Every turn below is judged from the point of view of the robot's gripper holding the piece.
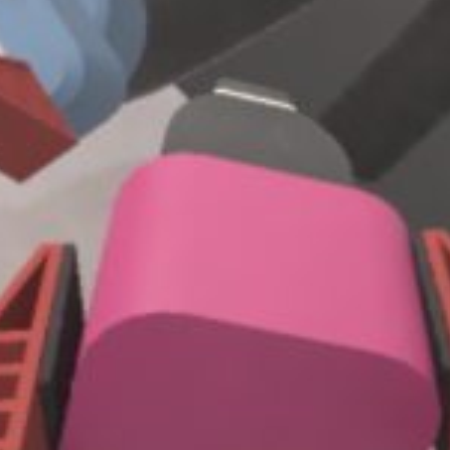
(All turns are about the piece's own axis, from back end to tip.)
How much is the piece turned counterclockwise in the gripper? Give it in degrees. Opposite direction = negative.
-16
